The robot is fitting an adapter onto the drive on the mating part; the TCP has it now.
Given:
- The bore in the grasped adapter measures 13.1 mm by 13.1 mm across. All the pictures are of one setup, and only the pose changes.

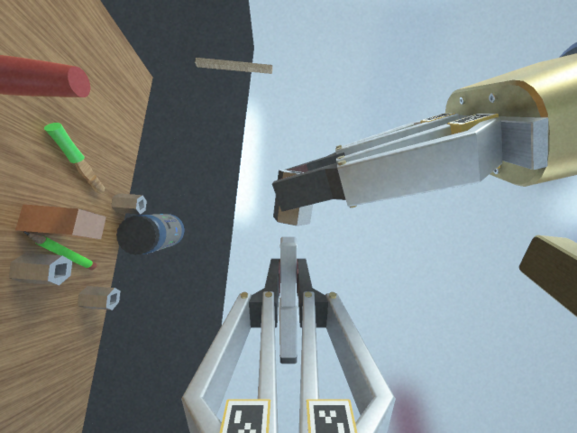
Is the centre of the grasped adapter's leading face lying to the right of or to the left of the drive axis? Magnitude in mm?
2.1 mm right
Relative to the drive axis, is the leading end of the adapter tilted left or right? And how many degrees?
7 deg left
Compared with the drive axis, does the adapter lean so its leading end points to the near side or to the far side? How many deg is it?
9 deg to the near side
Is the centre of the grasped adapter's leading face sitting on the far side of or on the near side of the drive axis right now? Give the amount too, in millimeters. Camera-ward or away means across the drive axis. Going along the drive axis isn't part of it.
3.9 mm to the far side
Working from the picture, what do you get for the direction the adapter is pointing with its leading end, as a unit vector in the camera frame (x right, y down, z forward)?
[-0.13, 0.96, 0.23]

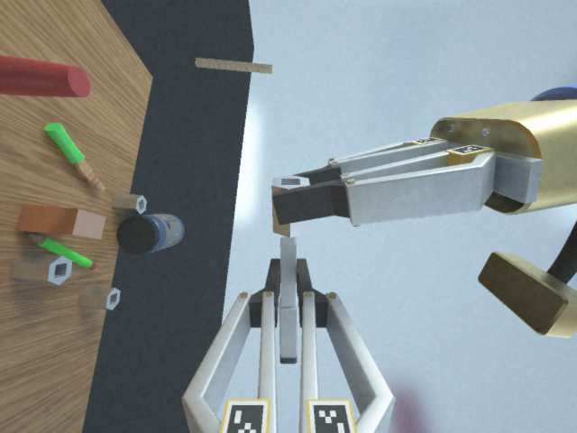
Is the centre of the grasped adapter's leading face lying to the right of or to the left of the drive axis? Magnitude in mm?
1.5 mm right
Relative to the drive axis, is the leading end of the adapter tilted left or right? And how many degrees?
0 deg
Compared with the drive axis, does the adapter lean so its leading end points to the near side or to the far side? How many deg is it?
5 deg to the far side
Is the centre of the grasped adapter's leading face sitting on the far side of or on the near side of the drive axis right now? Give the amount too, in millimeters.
0.0 mm
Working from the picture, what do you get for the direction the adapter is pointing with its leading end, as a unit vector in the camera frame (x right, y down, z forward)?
[0.00, 0.89, 0.46]

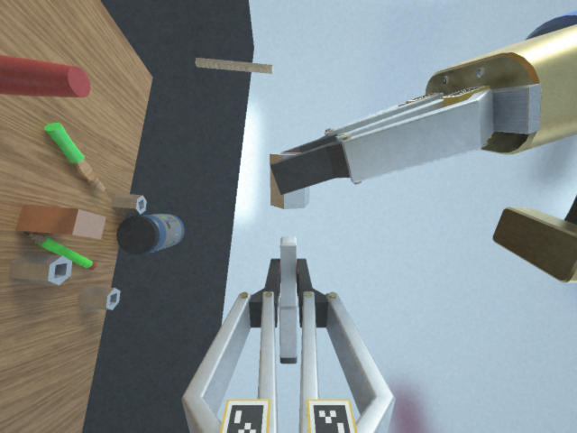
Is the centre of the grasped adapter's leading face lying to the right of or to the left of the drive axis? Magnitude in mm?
1.3 mm right
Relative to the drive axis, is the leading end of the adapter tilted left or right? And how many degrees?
0 deg
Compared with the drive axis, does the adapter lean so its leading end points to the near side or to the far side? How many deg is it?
6 deg to the near side
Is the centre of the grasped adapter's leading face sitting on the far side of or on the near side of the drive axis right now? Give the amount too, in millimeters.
3.3 mm to the far side
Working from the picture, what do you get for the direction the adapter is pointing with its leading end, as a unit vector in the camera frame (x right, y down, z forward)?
[0.00, 0.96, 0.29]
